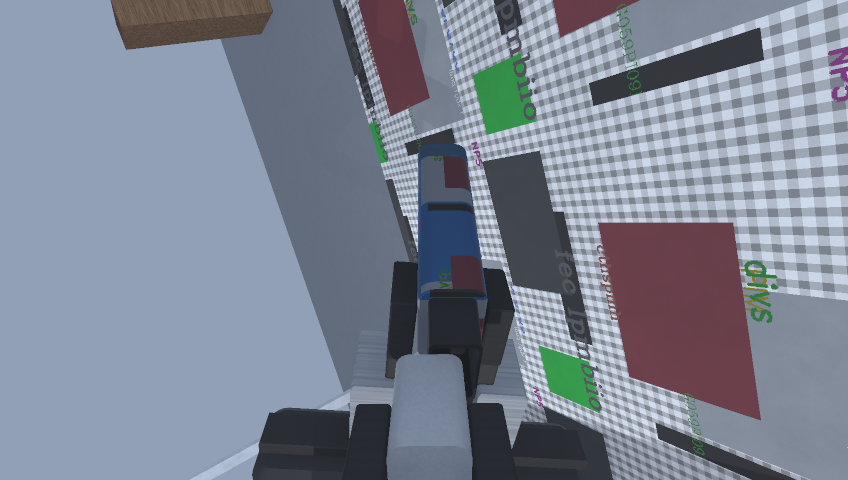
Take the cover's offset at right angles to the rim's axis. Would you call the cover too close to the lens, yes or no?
No
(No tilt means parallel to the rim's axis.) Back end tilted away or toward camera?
toward
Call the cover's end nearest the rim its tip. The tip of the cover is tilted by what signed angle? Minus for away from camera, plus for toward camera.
-18°
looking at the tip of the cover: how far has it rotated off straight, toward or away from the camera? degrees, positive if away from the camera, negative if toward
+18°
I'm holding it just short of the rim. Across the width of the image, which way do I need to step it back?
To the right.
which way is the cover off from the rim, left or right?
left
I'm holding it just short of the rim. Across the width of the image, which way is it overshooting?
To the left.
